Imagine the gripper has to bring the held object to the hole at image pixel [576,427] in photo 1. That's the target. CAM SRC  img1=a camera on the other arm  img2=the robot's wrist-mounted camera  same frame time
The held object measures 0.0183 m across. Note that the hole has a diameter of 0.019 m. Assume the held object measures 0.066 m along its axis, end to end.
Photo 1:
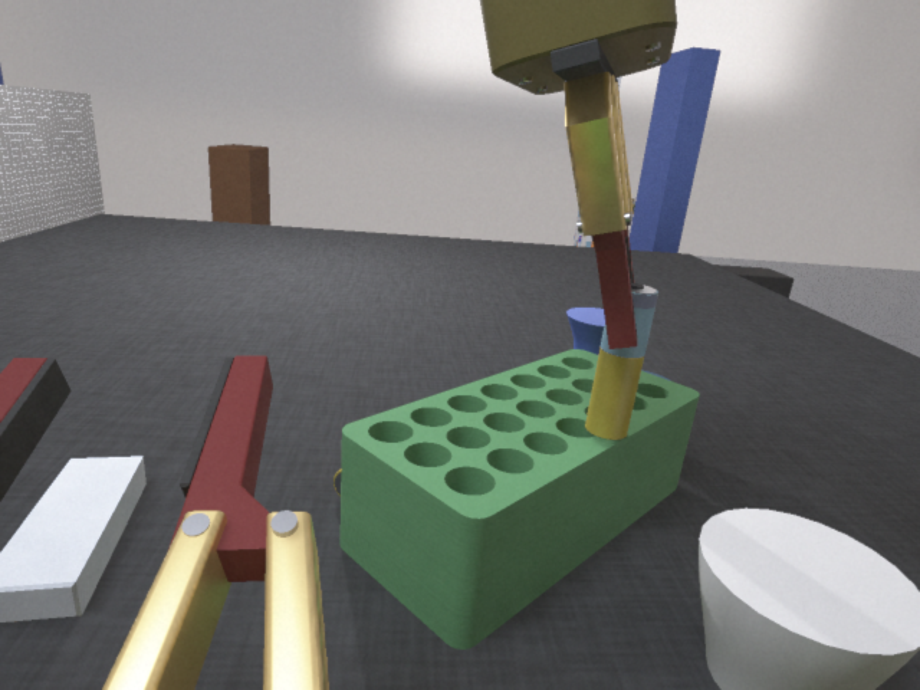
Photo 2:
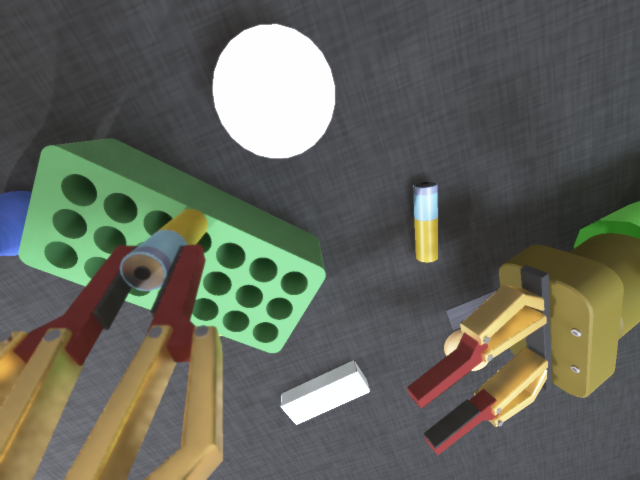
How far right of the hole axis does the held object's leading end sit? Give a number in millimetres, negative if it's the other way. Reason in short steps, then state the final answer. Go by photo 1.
Leading end at (605, 430), hole at (576, 427)
Gap along the axis ≈ 1.8 mm
Pushed straight in, it lands at (605, 433)
Its miss has a component of 29.2 px right
Scale that way ≈ 2.31 px/mm
Offset = 29.2 / 2.31 = 12.6 mm
Answer: 12.6
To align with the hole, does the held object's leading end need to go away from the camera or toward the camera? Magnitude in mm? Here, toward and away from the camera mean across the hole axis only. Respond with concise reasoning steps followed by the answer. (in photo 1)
Photo 1: leading end at (605, 430), hole at (576, 427)
Photo 2: leading end at (192, 223), hole at (196, 241)
Let g be the gap along the axis, d the offset away from photo 1's camera, and s the offset to the right in photo 1
s ≈ 12.6 mm
In photo 1 it looks 1.4 mm out along the axis: 0.9 g + 0.44 d - 0.01 s = 1.4
In photo 2 it looks -8.0 mm across the axis (right is positive): -0.76 d - 0.66 s = -8.0
Solving: g = 1.9 mm, d = -0.4 mm
Answer: 0.4 mm away
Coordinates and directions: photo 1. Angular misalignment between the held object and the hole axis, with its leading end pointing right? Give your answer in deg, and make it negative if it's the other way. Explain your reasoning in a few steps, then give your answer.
Leading end at (605, 430)
50 mm back along its center line: (628, 322)
If it were straight, that would be at (626, 322)
The difference has a component of 1.9 px right
At about 2.51 px/mm, that's 1.9 / 2.51 = 0.8 mm
Its back end leans asin(0.8 / 50) = 1° that way, so its leading end points left
Answer: -1
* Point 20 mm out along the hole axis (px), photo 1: (583, 386)
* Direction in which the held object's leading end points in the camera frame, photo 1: [-0.09, 0.93, 0.34]
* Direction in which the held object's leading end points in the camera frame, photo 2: [-0.07, -0.36, 0.93]
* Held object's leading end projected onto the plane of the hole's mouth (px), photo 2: (193, 222)
